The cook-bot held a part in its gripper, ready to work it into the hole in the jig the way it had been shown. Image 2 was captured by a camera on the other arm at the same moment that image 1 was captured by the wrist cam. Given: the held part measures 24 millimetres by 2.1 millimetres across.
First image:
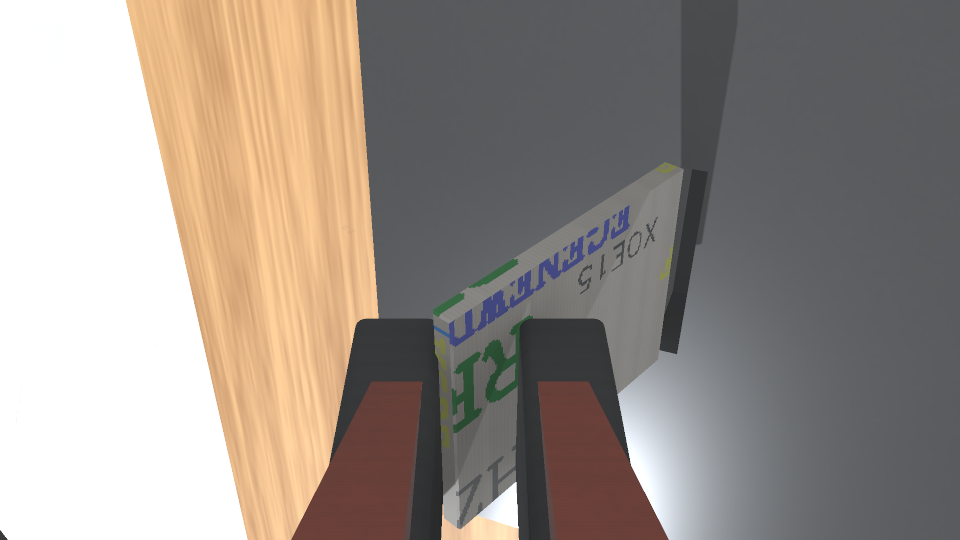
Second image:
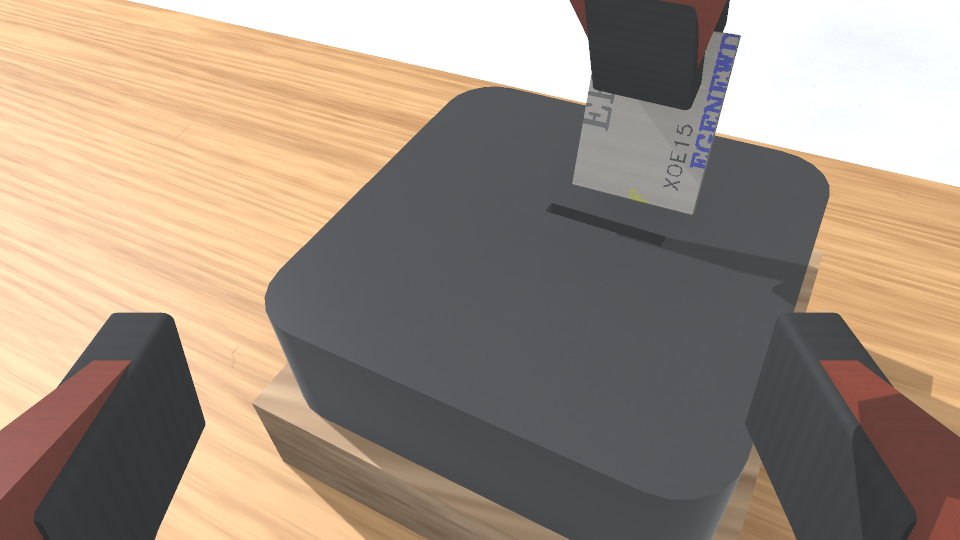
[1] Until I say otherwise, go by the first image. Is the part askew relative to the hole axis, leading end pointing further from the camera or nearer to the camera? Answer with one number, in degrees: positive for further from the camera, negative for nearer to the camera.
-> -5
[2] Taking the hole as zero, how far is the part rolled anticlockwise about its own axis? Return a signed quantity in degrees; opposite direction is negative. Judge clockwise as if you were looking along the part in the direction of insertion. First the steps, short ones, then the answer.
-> Across its leading end, its midline runs from (653, 262) to (671, 270)
Matched to the hole, that would run from (654, 262) to (670, 270)
So it's rolled about 1° anticlockwise
Answer: +1
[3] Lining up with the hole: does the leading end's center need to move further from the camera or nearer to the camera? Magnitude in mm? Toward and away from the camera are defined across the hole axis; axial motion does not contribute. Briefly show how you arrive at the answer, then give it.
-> The first image: leading end at (662, 266), hole at (677, 266)
The second image: leading end at (631, 198), hole at (604, 223)
Let g be the gap along the axis, d the offset away from the first image's camera, and s the offset to the right in the first image
s ≈ -1.5 mm
In the first image it looks 0.5 mm out along the axis: 0.56 g + 0.83 d + 0.01 s = 0.5
In the second image it looks 4.8 mm across the axis (right is positive): -0.88 d - 0.47 s = 4.8
Solving: g = 7.8 mm, d = -4.7 mm
Answer: further, 4.7 mm
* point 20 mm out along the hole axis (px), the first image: (637, 375)
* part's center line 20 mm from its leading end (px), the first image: (539, 360)
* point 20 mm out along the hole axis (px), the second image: (611, 142)
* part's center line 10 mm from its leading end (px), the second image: (642, 148)
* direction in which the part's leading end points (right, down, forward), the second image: [-0.10, 0.89, 0.44]
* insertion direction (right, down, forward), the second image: [0.06, 0.69, 0.72]
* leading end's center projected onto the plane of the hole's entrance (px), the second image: (627, 228)
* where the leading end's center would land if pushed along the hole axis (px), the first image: (676, 229)
